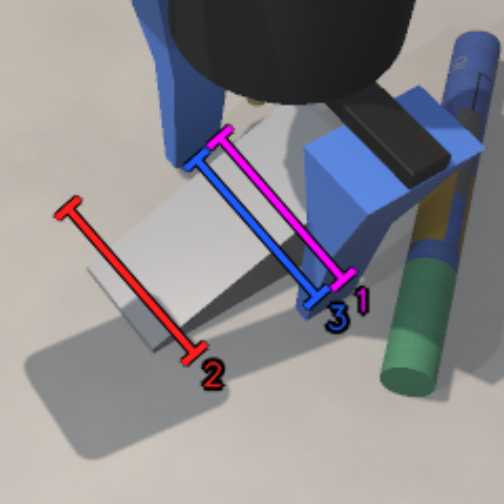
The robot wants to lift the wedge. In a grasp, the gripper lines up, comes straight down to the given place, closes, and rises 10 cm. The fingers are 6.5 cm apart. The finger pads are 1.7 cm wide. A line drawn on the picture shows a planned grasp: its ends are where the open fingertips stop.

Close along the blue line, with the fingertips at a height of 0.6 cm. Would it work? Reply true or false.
true
